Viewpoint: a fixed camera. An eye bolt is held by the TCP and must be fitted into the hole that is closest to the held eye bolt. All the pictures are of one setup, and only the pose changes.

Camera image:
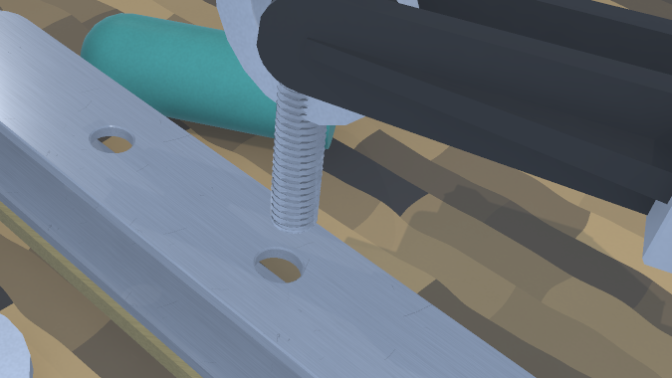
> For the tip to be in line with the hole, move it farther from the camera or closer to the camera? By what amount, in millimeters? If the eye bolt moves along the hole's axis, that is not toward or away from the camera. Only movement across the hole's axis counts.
farther, 3.8 mm

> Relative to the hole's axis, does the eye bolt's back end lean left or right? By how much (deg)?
left, 5.6°

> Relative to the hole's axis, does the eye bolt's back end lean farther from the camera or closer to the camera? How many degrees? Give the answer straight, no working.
closer, 1.3°

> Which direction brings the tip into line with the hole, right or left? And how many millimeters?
left, 0.9 mm

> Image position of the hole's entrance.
(279, 264)

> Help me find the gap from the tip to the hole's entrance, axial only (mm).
17.1 mm

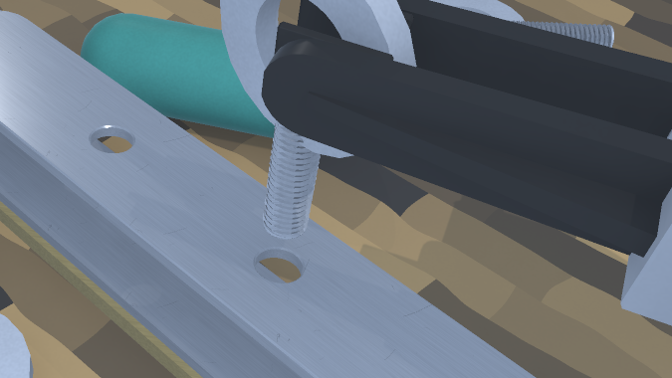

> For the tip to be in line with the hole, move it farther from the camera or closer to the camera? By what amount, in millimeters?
closer, 3.8 mm

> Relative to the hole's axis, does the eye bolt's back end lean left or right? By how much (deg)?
left, 1.7°

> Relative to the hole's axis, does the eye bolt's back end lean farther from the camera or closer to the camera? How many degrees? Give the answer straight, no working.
closer, 7.9°

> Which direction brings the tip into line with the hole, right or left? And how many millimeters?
right, 0.7 mm

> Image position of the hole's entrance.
(279, 264)

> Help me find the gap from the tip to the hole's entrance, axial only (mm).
8.8 mm

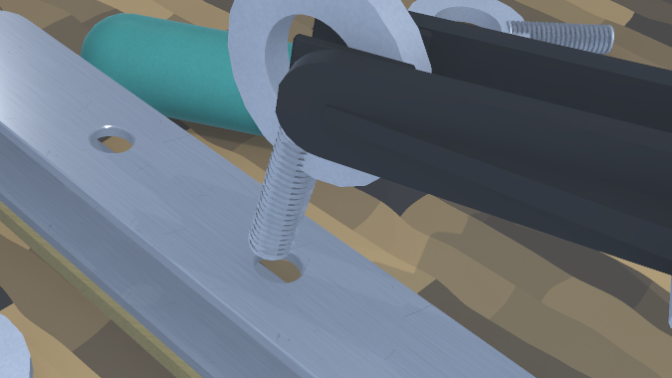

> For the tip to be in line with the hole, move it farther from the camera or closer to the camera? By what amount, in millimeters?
farther, 3.5 mm

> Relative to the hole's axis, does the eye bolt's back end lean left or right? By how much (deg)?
right, 4.3°

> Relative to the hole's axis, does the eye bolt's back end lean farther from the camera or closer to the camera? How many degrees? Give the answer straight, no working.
closer, 7.9°

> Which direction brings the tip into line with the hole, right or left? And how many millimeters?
right, 2.9 mm

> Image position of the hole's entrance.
(279, 264)

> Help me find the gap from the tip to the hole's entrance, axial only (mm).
8.8 mm

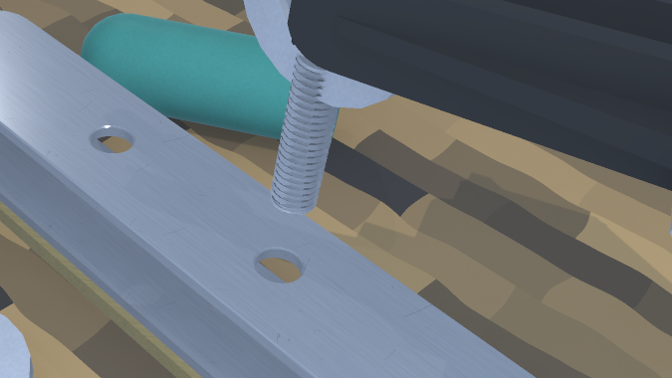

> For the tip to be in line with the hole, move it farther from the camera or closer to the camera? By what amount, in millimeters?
0.0 mm

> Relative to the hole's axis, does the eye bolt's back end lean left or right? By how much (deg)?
0.0°

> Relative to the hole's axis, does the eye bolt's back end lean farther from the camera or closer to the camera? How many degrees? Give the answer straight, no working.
0.0°

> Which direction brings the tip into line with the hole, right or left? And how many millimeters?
0.0 mm

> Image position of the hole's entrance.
(279, 264)

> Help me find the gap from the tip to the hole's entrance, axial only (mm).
18.6 mm

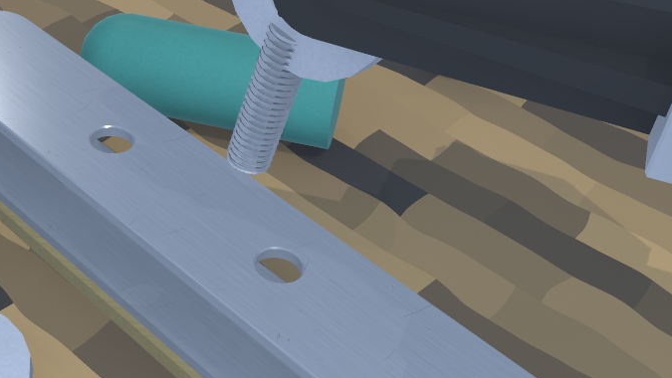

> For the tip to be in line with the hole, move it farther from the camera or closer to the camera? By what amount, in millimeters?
closer, 11.2 mm

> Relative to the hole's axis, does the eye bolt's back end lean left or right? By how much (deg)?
right, 8.1°

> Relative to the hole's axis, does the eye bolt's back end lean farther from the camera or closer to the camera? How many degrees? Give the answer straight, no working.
closer, 2.2°

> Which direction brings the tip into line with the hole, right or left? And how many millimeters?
right, 11.0 mm

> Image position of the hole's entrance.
(279, 264)

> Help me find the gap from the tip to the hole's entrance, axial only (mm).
18.2 mm

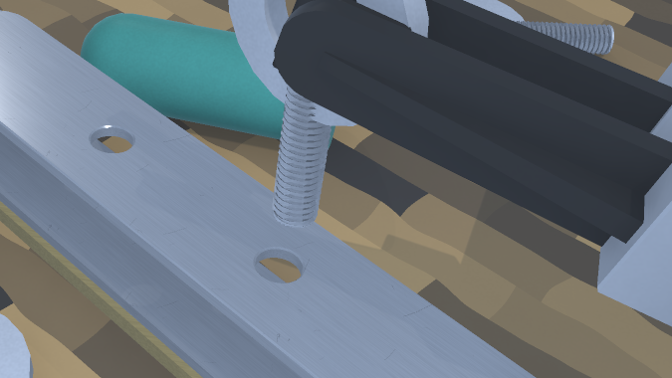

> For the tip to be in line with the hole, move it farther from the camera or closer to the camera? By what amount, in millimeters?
closer, 4.1 mm

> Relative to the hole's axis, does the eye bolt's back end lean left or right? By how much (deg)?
left, 3.0°

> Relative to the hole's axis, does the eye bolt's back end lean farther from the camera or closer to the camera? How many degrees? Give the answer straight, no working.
closer, 1.0°

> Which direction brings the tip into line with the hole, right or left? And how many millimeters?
left, 0.9 mm

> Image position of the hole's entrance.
(279, 264)

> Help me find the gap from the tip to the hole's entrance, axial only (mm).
11.7 mm

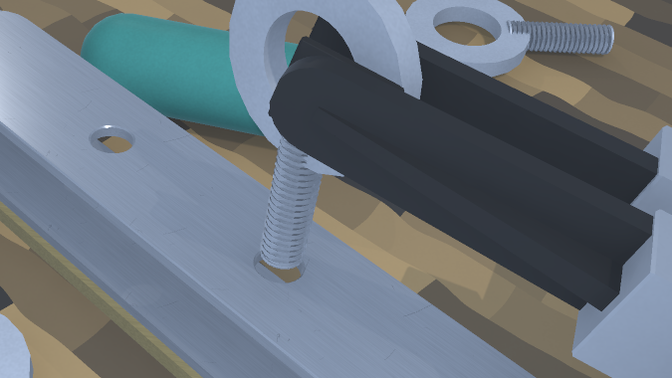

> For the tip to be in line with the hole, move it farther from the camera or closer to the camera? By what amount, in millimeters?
closer, 0.2 mm

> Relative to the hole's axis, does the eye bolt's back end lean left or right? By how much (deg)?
left, 0.3°

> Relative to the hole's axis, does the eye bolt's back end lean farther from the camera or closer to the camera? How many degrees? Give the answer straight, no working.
farther, 0.1°

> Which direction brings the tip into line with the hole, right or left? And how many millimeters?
0.0 mm

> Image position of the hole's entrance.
(279, 264)

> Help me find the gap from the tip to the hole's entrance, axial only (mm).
2.9 mm
